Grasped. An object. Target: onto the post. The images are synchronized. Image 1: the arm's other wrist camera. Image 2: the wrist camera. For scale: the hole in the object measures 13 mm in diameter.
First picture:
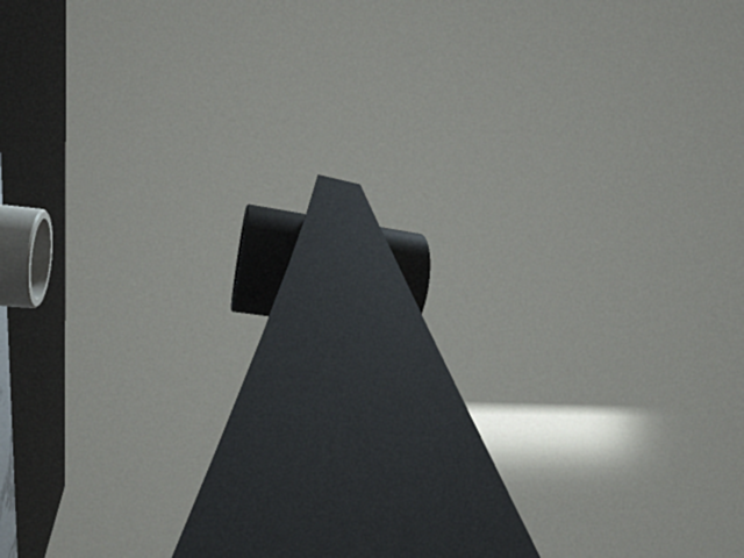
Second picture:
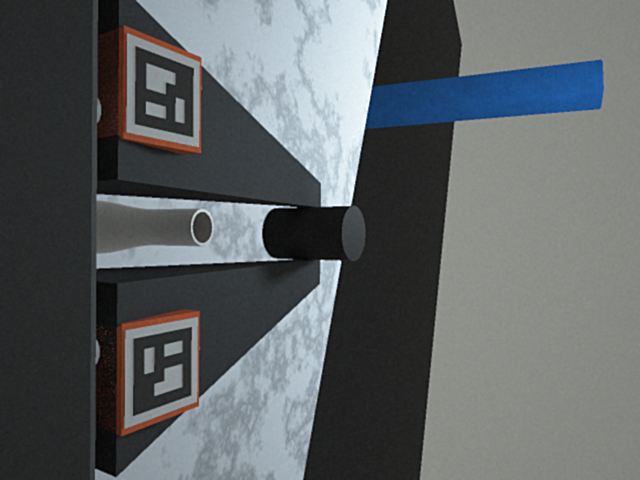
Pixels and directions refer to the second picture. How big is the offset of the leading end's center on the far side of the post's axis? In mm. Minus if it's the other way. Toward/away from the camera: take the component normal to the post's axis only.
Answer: +4.8
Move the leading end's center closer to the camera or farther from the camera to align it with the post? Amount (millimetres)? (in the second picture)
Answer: closer, 4.8 mm
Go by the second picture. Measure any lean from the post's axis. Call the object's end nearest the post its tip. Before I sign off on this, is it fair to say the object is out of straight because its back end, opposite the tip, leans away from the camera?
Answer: No
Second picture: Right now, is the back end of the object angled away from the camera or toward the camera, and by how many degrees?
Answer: Toward the camera, 5 degrees
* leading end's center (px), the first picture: (238,257)
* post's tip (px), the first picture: (41,258)
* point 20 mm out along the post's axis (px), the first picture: (207,273)
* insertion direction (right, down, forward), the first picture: [-0.95, -0.09, -0.30]
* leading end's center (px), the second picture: (276,233)
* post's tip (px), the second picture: (202,227)
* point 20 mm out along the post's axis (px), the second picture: (256,227)
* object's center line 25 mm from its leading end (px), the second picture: (349,233)
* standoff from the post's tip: 24.2 mm
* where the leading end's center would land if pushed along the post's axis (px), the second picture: (211,232)
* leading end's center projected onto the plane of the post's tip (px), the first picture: (50,239)
